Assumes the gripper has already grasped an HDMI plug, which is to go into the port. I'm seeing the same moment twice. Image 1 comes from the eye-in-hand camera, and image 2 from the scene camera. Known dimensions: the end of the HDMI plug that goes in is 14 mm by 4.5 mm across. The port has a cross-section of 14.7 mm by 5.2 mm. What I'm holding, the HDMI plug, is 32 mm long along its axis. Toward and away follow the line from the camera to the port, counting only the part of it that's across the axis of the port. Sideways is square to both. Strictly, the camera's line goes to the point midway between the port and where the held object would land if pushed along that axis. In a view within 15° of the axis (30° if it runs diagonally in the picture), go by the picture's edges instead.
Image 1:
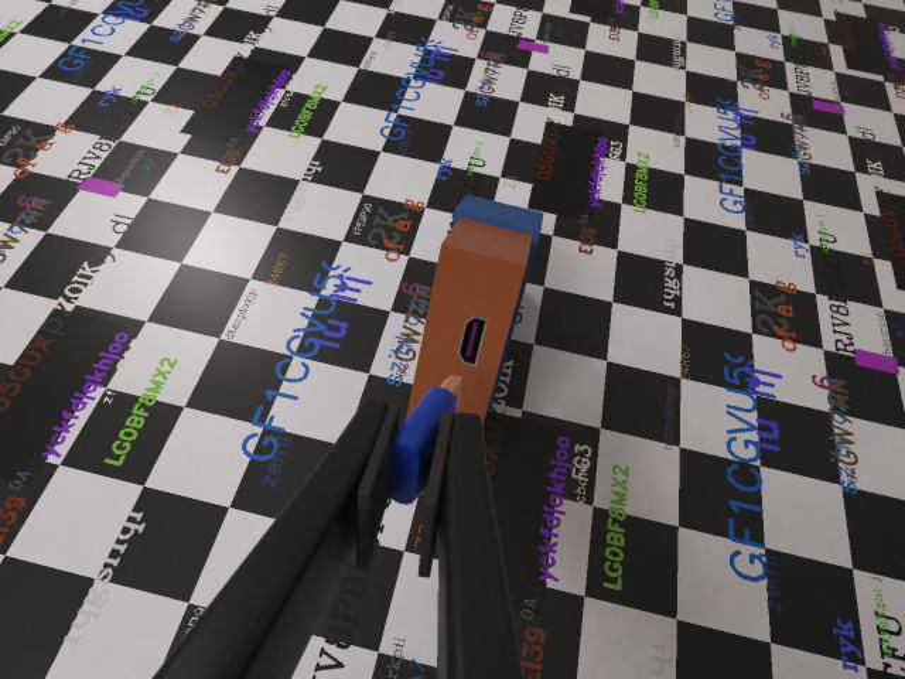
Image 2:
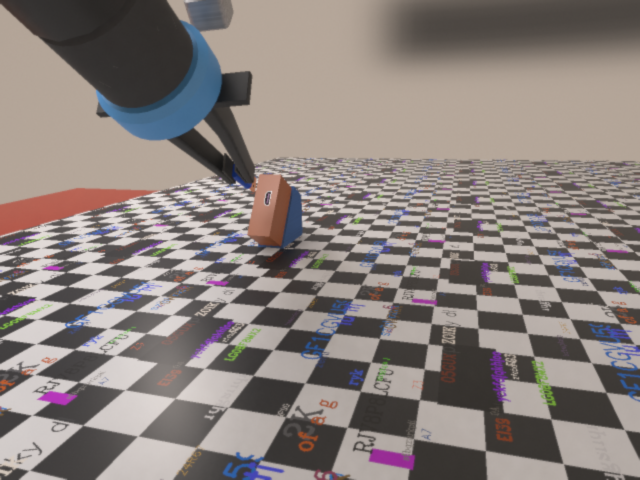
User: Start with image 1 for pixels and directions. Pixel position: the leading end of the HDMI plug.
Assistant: (451, 400)
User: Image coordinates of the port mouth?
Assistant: (471, 340)
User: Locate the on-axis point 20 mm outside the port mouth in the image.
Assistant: (461, 371)
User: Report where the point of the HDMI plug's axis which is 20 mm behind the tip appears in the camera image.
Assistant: (423, 442)
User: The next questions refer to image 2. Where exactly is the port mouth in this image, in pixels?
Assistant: (267, 198)
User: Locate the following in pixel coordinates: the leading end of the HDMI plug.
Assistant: (254, 185)
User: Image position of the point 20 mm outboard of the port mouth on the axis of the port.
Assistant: (259, 190)
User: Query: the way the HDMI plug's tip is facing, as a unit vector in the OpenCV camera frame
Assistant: [0.39, 0.32, 0.86]
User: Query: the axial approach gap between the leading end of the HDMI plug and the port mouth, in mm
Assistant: 34.0
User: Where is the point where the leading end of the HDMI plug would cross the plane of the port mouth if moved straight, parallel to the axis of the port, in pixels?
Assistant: (267, 198)
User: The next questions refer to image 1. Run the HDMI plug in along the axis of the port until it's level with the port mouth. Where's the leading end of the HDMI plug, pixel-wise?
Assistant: (470, 342)
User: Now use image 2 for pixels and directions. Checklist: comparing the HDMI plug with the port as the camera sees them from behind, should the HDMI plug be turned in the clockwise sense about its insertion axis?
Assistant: Yes
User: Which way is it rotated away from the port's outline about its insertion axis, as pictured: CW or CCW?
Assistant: CCW
